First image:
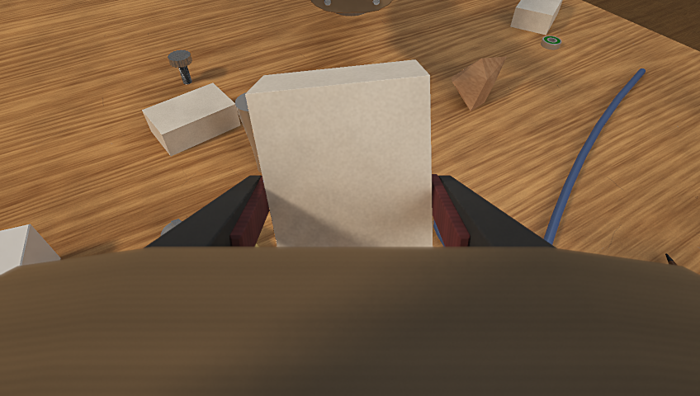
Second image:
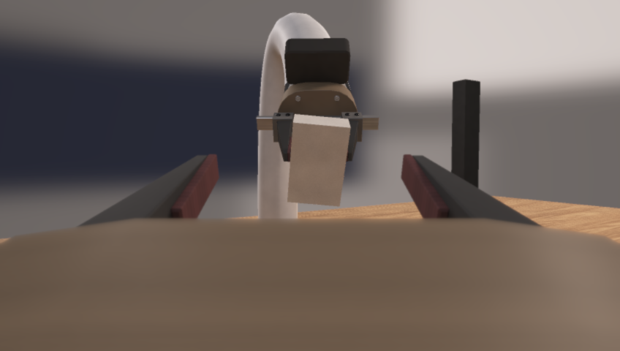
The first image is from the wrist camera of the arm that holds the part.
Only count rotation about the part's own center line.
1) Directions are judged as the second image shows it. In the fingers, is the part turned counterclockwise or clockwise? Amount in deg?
5.7 degrees clockwise

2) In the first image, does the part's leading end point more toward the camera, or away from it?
Away
